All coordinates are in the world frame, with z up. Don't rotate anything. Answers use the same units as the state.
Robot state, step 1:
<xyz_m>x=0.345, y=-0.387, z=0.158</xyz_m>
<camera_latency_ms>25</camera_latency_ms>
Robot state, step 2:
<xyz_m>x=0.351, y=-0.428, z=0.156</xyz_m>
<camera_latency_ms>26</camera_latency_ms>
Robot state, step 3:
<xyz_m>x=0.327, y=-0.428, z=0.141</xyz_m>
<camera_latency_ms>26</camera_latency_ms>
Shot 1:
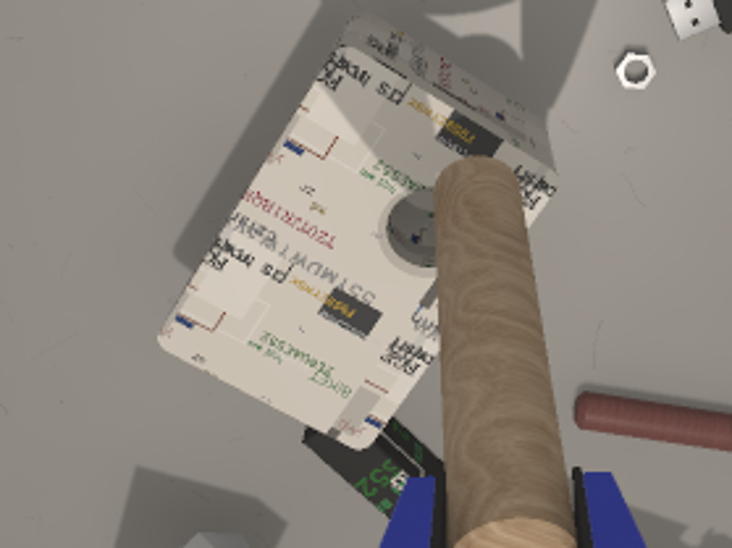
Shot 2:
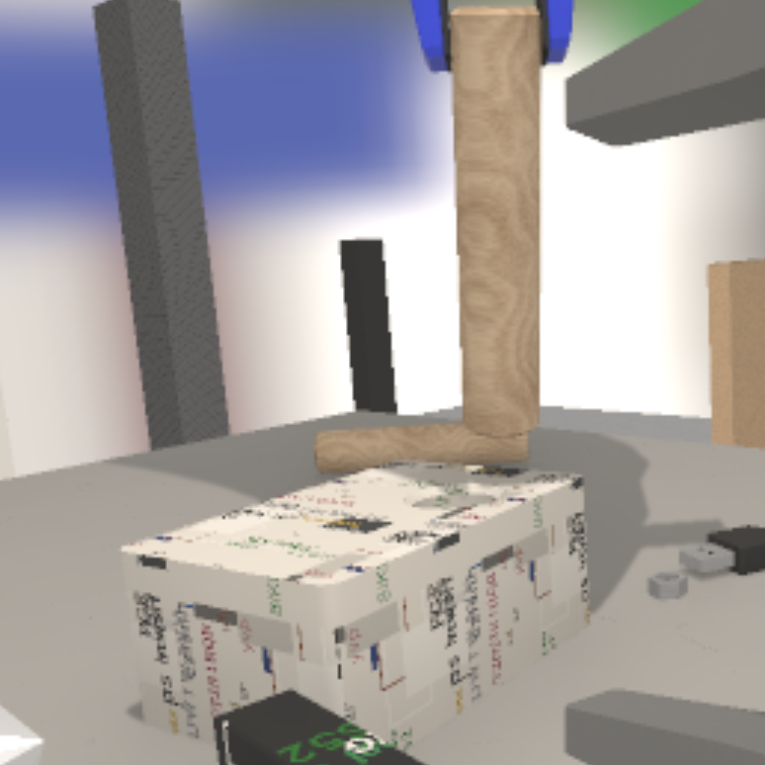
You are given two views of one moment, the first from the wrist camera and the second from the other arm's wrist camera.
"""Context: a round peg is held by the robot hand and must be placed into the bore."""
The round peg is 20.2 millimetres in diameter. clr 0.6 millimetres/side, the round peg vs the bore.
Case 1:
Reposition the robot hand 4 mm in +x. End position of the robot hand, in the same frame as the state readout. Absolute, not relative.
x=0.331, y=-0.428, z=0.141
